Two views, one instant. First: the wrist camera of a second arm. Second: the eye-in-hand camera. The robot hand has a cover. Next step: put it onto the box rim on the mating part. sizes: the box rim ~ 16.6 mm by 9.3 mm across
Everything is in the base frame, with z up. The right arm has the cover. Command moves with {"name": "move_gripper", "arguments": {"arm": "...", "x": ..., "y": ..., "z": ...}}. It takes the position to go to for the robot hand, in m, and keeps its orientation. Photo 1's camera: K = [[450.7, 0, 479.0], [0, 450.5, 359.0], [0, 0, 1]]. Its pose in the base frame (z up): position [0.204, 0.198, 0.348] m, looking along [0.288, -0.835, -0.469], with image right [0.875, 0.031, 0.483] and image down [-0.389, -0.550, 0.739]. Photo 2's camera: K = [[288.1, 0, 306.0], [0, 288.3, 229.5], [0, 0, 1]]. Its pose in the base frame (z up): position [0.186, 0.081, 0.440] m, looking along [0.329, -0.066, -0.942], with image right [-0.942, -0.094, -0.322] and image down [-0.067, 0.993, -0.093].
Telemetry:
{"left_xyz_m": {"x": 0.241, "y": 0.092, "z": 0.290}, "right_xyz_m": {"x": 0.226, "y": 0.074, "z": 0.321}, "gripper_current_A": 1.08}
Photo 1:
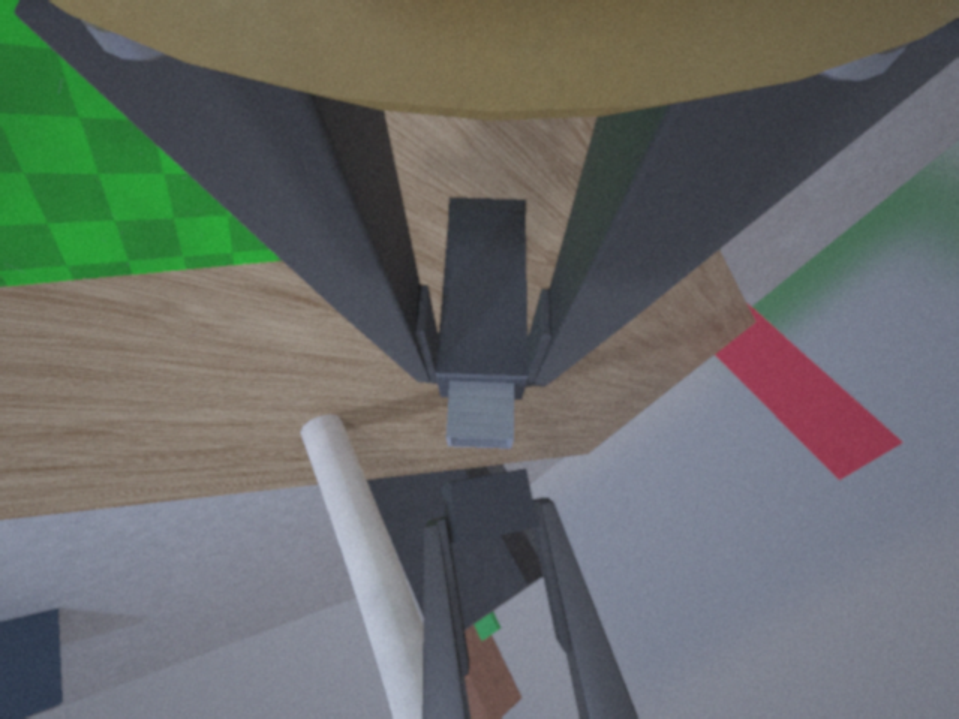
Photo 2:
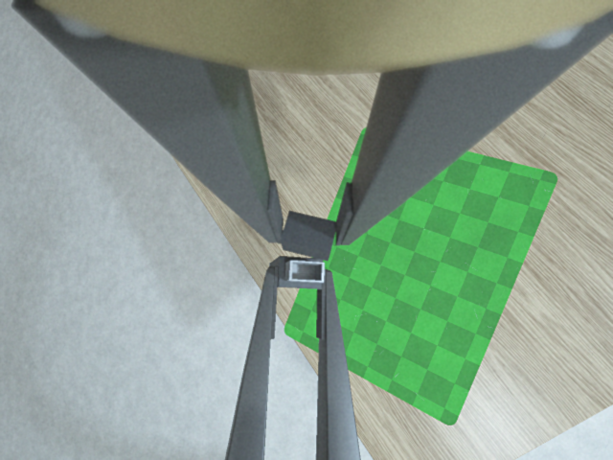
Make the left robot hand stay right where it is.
{"name": "move_gripper", "arguments": {"arm": "left", "x": 0.241, "y": 0.092, "z": 0.290}}
